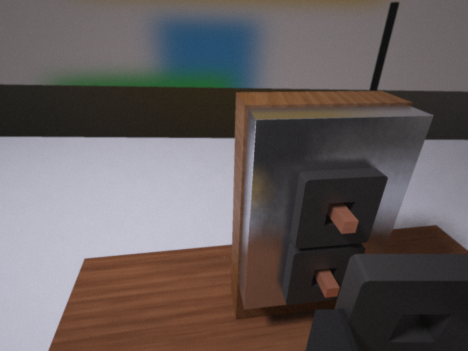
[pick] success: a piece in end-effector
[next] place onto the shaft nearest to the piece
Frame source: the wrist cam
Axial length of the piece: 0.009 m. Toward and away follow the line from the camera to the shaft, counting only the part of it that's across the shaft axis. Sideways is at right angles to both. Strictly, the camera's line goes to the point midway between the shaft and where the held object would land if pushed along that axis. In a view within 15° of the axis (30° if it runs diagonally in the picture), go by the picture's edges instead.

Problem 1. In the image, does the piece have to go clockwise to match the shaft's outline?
Yes.
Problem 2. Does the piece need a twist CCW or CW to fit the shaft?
It needs a 2° twist CW.
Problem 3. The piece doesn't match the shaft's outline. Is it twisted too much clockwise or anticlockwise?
anticlockwise
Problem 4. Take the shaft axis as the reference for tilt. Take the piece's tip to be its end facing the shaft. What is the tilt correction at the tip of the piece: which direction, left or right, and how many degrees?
Left, 9°
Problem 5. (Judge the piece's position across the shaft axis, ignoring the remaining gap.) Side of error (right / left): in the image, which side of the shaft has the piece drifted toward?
Left
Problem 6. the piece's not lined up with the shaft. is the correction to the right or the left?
to the right
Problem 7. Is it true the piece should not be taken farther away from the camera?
No
